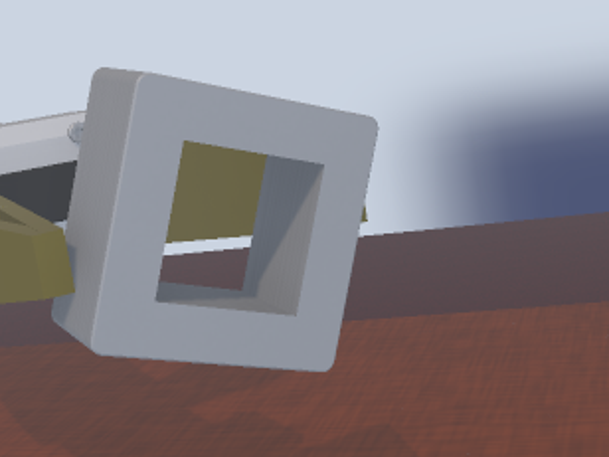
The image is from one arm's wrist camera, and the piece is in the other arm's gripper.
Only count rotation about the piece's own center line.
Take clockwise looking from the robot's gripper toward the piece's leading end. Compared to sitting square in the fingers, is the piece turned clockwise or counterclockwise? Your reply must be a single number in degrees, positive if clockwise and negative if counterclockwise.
-19
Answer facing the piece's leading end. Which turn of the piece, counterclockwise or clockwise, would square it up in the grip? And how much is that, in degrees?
counterclockwise, 19°
